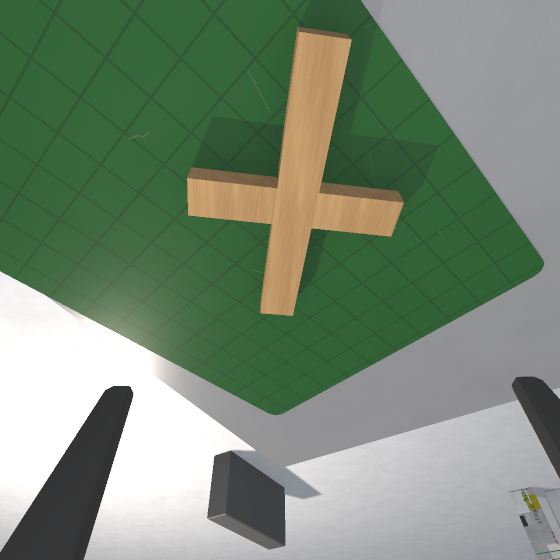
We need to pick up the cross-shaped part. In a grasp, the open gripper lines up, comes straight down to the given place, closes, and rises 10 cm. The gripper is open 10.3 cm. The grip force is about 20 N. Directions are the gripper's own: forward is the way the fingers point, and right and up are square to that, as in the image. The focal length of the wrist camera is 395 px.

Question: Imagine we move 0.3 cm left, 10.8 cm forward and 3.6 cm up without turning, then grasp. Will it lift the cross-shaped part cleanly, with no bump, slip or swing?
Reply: Yes.

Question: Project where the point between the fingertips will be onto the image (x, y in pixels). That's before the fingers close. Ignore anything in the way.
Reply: (295, 115)
